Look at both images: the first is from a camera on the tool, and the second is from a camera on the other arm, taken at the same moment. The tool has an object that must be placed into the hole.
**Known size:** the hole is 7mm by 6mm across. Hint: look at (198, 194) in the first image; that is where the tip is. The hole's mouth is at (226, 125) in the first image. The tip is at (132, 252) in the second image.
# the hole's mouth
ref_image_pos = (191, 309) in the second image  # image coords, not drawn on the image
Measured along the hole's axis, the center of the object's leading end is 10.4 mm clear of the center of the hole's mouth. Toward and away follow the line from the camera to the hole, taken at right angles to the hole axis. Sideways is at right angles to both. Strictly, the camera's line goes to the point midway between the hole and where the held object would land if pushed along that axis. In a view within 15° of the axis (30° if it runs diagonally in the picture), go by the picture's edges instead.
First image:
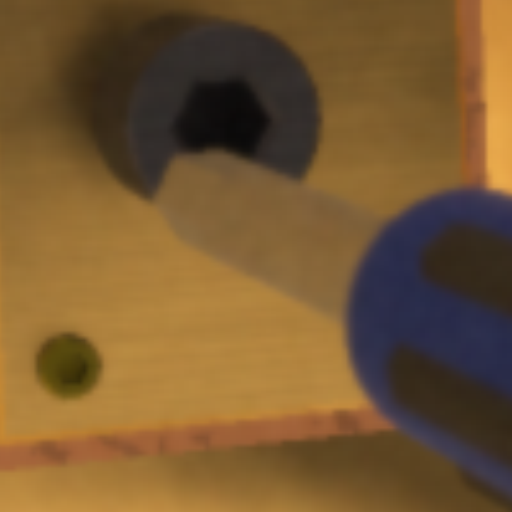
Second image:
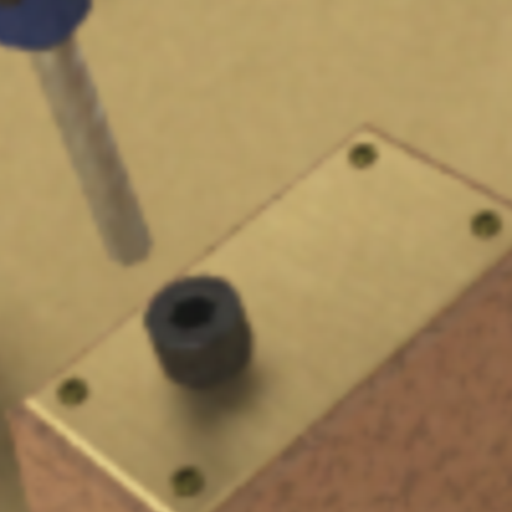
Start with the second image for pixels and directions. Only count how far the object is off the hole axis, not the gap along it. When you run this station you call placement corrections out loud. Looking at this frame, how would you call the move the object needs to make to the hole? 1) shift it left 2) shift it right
2
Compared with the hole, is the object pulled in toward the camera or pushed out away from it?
Pushed out
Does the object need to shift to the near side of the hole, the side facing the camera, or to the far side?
near
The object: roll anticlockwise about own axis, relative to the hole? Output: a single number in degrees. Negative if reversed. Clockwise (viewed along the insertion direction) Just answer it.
2
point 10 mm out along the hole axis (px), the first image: (277, 144)
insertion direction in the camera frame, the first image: [-0.22, -0.05, 0.98]
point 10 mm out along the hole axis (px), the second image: (173, 260)
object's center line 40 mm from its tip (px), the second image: (45, 28)
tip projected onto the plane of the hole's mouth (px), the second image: (151, 303)
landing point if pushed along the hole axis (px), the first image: (149, 172)
